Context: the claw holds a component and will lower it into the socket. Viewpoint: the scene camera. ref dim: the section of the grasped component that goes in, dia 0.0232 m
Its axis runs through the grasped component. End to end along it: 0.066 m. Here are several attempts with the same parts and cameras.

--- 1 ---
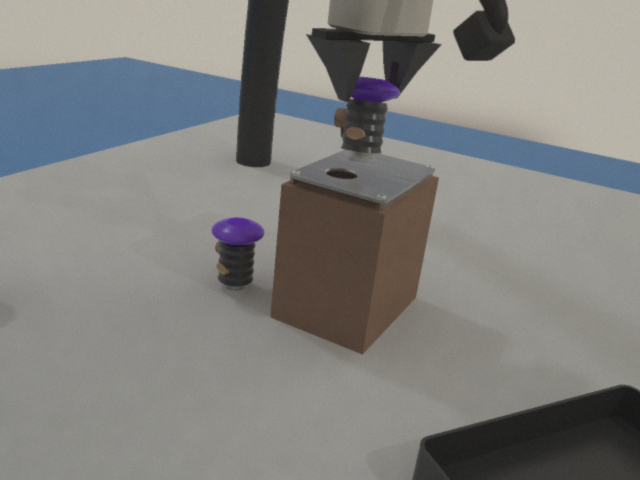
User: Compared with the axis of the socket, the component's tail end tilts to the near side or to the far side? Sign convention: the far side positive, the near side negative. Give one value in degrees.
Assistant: 10
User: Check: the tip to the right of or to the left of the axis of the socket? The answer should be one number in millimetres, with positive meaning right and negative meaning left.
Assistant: 13
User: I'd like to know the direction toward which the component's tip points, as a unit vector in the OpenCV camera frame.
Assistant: [-0.12, 0.97, 0.23]

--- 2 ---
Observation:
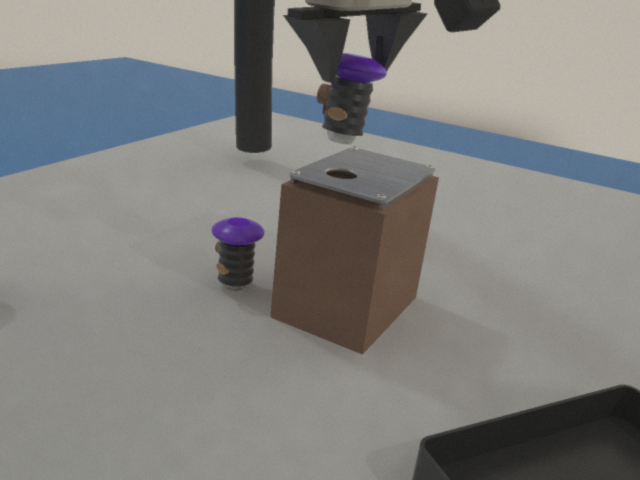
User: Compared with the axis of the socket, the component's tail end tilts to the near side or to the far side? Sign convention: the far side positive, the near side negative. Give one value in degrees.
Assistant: 4
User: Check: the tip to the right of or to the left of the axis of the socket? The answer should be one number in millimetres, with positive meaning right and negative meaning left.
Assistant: -4
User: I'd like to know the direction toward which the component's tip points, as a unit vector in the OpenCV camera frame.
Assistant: [-0.19, 0.92, 0.34]

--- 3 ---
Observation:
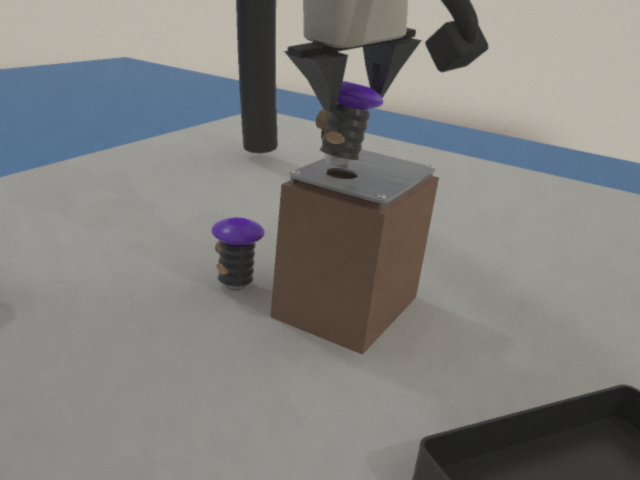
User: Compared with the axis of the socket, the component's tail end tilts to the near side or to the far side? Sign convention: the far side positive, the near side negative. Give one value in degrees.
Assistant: 8
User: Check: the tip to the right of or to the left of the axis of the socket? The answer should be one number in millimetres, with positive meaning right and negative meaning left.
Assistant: -5
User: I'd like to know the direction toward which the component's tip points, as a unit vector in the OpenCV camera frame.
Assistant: [-0.23, 0.93, 0.28]

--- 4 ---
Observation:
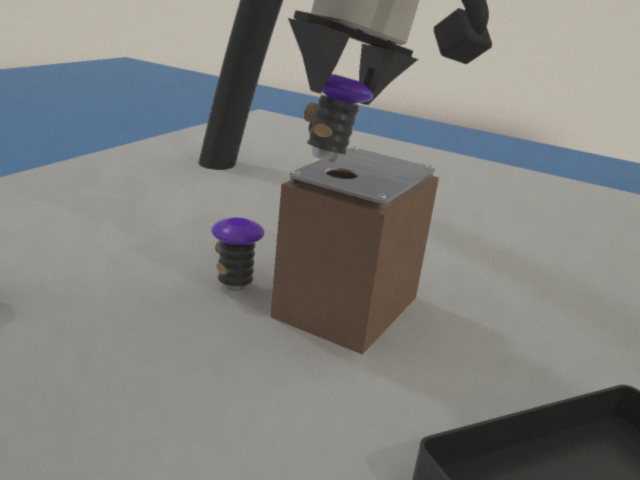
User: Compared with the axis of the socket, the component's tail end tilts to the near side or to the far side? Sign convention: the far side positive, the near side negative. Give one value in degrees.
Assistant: 9
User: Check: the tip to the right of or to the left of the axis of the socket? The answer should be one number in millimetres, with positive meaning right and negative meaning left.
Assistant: -16
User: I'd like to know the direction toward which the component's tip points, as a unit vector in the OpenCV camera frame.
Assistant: [-0.27, 0.93, 0.26]

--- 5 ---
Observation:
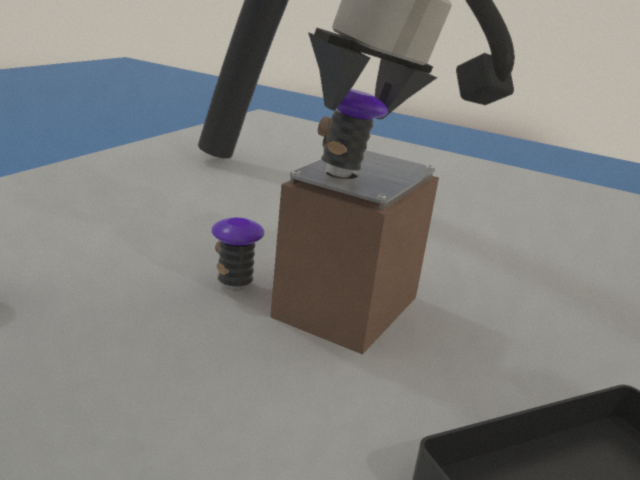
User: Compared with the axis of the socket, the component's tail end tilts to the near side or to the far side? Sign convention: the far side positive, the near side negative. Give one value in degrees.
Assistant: 4
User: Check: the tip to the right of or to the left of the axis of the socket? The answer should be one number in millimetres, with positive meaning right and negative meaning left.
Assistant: -3
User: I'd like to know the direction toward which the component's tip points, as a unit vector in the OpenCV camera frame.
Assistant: [-0.25, 0.91, 0.33]

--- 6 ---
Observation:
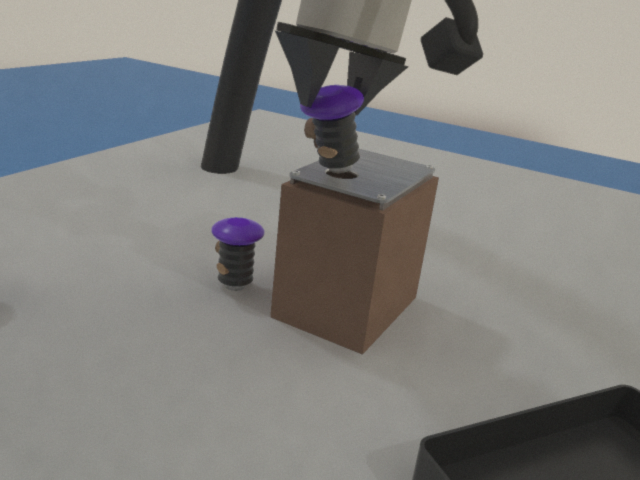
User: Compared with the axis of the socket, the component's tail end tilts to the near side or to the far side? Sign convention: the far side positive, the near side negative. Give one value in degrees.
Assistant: -13
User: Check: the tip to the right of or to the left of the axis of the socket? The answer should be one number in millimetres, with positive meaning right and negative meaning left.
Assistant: -2
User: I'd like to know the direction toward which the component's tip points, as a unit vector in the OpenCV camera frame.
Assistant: [0.14, 0.80, 0.58]

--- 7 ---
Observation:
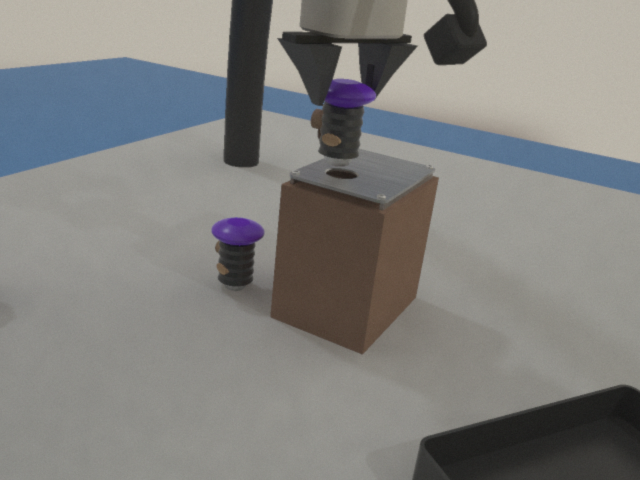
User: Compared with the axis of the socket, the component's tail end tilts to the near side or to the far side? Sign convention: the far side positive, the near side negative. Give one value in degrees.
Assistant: -1
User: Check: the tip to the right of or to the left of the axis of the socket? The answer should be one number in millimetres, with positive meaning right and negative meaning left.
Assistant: -5
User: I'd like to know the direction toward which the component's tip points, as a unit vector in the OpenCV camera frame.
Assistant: [-0.09, 0.91, 0.41]

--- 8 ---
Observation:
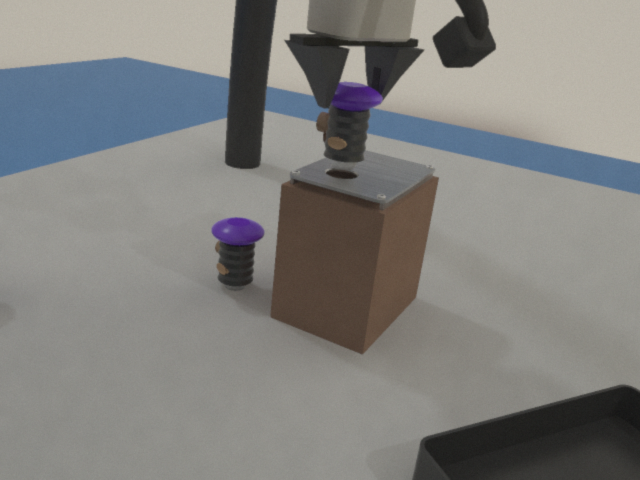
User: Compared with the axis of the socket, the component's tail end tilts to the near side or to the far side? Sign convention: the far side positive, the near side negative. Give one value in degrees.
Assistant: 0
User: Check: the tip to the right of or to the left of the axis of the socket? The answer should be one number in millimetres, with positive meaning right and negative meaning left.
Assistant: 0
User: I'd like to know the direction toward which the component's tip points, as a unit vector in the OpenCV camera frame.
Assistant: [-0.10, 0.91, 0.40]
